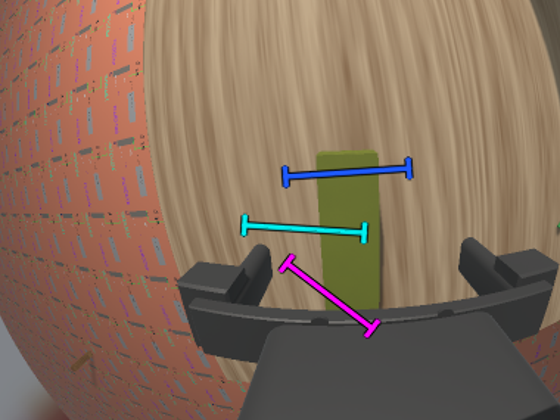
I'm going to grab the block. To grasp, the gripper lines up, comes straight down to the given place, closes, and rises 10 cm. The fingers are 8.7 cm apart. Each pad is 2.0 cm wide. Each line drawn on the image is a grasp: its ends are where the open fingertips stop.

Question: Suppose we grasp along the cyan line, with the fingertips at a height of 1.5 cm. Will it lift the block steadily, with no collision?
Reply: No
